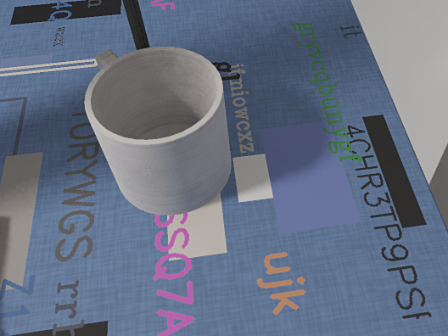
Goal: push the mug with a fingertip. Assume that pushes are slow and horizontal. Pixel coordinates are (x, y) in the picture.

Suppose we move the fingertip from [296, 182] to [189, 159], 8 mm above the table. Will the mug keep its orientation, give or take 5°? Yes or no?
Yes
